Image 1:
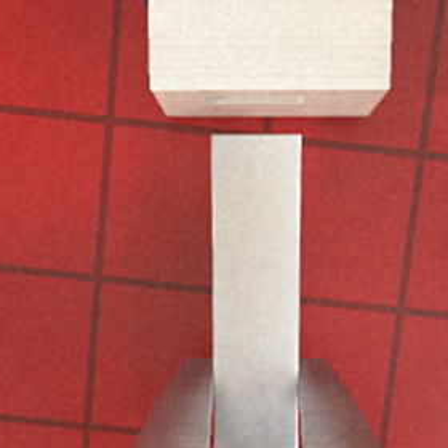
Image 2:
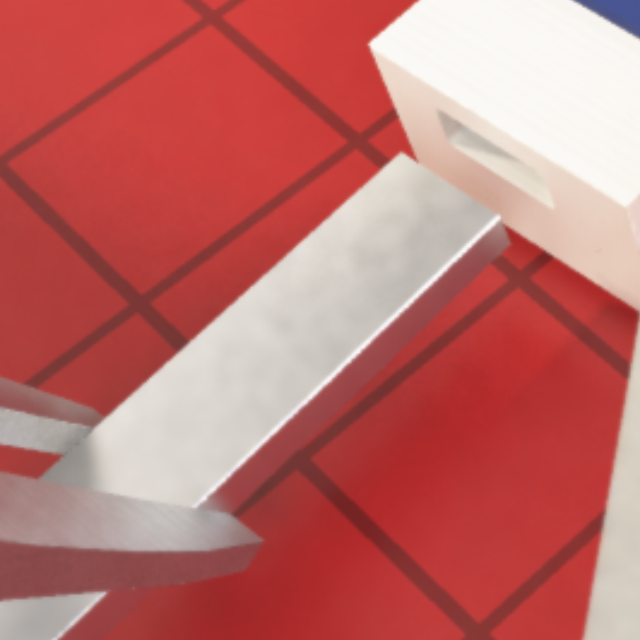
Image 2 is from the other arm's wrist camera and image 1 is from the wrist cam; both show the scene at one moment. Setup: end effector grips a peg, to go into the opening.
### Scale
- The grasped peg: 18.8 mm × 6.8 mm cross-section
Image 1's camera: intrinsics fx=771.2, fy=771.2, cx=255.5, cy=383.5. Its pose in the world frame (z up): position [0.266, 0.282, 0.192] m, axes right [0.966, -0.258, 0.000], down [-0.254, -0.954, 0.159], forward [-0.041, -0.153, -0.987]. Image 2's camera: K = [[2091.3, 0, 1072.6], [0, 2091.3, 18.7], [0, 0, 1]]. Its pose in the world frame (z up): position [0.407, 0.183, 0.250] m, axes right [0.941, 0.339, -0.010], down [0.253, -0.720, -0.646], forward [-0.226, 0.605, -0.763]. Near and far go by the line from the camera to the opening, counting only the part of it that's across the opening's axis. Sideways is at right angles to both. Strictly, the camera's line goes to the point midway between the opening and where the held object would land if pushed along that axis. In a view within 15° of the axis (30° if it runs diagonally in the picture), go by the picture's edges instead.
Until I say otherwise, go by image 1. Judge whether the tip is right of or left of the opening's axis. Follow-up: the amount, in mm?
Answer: 0 mm
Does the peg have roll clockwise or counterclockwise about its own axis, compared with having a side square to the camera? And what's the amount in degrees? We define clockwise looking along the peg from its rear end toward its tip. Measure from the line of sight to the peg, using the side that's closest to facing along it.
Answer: 0°
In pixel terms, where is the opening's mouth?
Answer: (255, 99)
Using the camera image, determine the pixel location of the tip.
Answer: (255, 137)
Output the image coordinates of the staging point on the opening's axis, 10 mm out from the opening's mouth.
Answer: (255, 149)
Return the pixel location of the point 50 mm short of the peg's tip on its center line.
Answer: (255, 370)
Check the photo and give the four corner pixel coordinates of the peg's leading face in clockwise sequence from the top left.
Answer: (210, 134), (301, 134), (299, 139), (212, 139)
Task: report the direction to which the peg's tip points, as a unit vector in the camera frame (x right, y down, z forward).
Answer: [0.00, -0.99, -0.16]
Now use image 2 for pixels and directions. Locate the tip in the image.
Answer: (455, 198)
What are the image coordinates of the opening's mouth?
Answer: (494, 158)
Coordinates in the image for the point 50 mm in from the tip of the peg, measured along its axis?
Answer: (156, 477)
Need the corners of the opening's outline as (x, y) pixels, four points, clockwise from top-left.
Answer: (433, 105), (543, 174), (555, 211), (448, 143)
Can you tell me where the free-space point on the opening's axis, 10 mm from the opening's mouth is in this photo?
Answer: (440, 208)
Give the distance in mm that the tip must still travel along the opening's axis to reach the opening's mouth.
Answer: 8 mm
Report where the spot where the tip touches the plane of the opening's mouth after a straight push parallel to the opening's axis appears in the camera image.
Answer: (495, 160)
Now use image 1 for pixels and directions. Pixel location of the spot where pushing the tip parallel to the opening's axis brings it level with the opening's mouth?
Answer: (255, 100)
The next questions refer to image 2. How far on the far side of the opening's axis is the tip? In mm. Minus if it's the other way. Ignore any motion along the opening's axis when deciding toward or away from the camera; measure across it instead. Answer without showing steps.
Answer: 0
